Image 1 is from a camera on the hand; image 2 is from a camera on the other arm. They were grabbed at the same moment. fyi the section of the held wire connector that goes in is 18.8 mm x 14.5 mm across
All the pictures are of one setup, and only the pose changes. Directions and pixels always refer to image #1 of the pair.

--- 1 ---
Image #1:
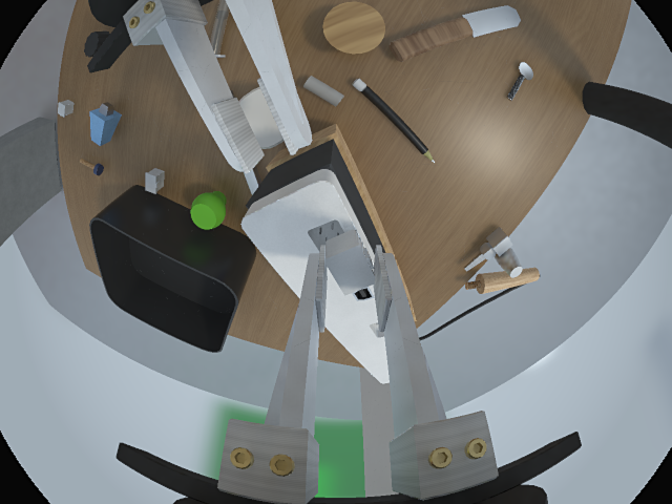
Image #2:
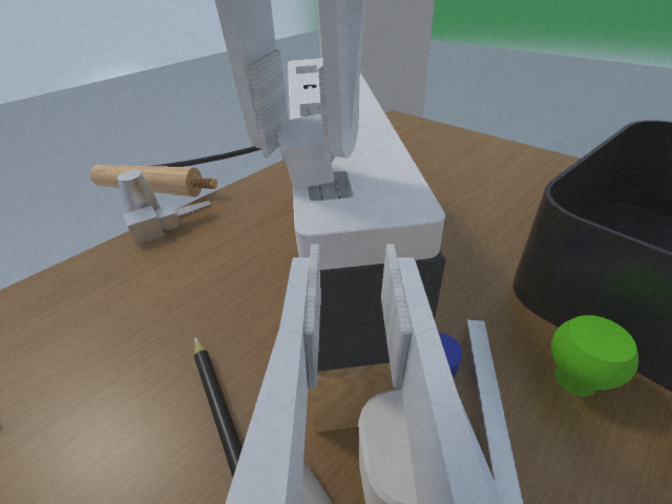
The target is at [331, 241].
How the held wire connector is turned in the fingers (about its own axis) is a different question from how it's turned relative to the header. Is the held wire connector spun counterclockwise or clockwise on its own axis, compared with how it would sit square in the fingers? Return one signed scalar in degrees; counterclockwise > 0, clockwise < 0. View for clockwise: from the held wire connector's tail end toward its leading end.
24

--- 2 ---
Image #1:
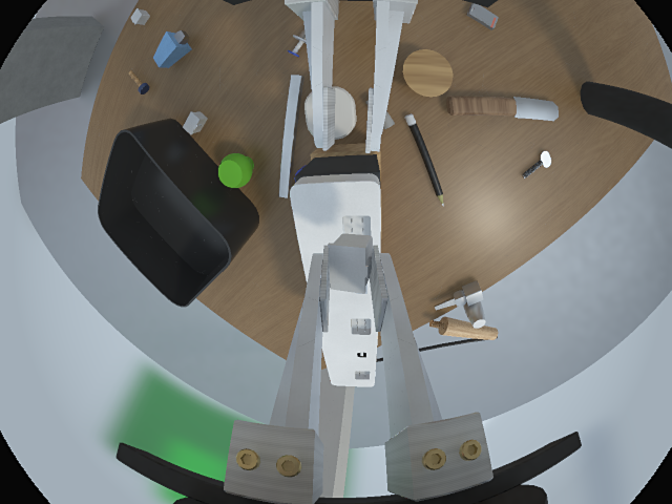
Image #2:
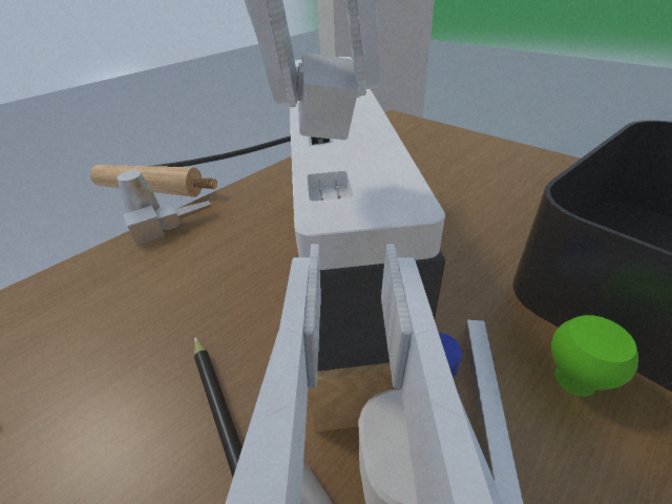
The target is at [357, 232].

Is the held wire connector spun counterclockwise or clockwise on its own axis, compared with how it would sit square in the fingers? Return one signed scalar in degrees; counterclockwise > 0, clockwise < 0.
2

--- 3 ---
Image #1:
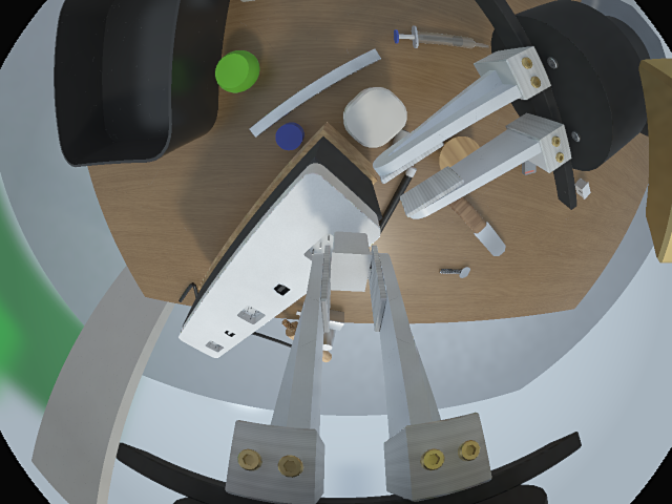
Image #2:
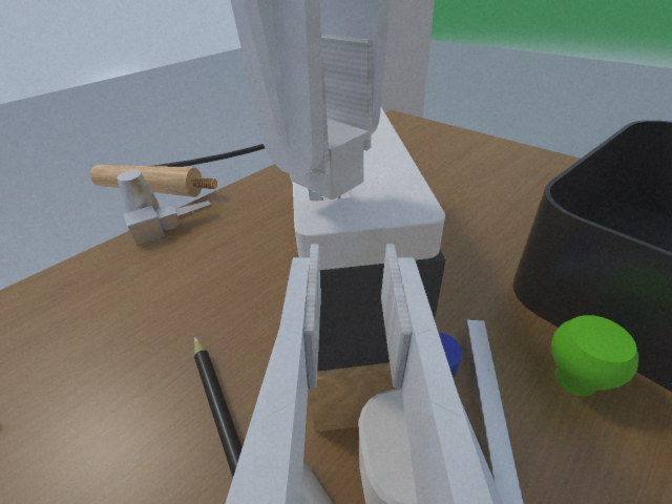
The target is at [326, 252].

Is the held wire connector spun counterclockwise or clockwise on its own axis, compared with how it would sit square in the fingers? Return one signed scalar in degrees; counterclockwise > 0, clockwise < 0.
-4

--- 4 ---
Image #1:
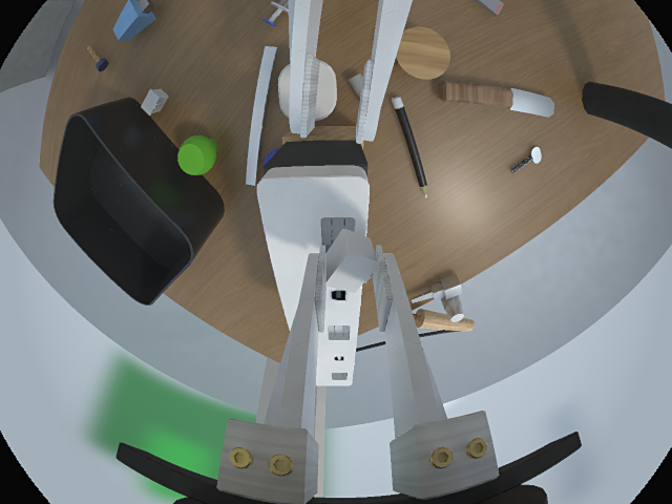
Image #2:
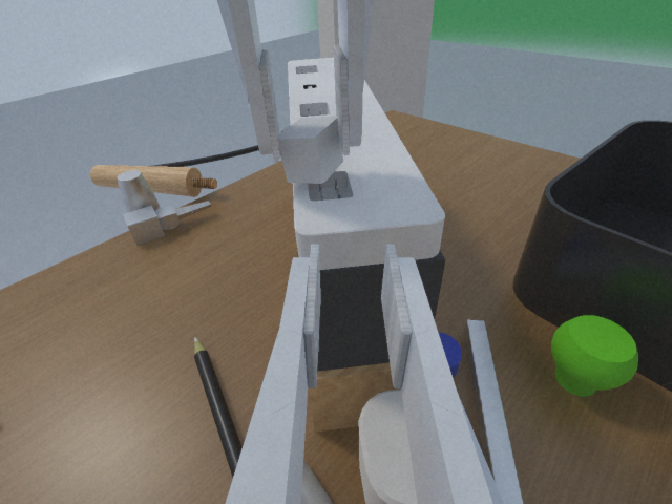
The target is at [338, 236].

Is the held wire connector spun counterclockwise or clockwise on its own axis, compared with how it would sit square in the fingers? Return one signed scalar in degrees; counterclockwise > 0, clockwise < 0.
-29
